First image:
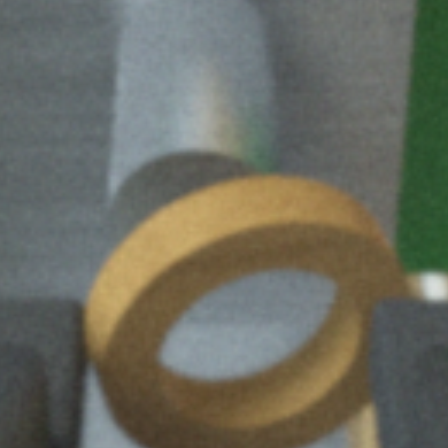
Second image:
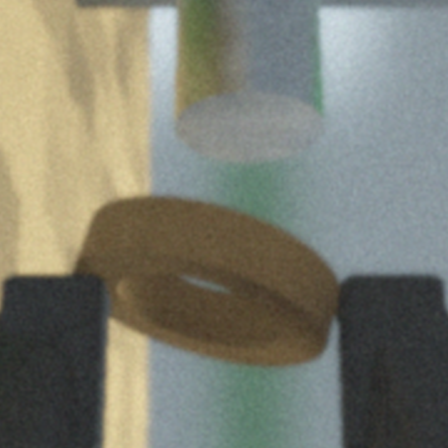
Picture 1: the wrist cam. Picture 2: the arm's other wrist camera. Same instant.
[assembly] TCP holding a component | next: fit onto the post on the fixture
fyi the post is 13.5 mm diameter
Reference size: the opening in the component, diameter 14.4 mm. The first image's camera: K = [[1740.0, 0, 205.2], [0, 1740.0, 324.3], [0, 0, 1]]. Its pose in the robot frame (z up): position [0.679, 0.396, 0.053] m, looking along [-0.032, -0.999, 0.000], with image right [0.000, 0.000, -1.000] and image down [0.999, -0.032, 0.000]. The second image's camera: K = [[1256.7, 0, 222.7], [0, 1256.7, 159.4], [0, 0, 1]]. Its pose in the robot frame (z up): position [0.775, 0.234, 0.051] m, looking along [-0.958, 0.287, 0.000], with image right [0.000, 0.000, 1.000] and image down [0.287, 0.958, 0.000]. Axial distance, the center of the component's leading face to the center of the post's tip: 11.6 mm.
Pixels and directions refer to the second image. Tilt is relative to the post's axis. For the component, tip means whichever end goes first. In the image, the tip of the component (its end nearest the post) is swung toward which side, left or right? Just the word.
right
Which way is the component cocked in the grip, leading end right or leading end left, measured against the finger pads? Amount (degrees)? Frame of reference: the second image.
Right, 15.5°
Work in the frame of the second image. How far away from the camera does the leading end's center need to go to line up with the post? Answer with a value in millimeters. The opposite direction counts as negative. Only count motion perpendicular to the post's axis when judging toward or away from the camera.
-1.8
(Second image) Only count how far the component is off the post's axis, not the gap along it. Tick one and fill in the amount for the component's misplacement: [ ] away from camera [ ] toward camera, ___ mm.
Away from camera, 1.8 mm
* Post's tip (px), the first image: (196, 222)
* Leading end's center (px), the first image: (238, 303)
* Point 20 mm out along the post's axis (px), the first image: (195, 404)
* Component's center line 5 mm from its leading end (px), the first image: (259, 350)
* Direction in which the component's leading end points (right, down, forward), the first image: [-0.27, -0.65, 0.71]
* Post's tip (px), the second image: (249, 128)
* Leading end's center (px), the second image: (214, 258)
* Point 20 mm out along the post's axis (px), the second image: (251, 344)
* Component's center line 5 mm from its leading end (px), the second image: (198, 310)
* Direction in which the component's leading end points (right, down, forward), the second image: [0.27, -0.85, 0.45]
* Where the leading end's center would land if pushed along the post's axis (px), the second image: (215, 138)
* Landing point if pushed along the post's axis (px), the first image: (236, 202)
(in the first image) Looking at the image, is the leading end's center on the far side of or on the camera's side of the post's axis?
Camera's side
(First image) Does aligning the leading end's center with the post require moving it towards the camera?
No
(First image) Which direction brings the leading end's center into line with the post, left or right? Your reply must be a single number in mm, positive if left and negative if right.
3.1
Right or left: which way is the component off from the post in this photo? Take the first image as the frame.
It's off to the right.
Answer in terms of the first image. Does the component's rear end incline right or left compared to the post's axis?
Right
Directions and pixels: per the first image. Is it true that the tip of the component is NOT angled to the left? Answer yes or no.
no
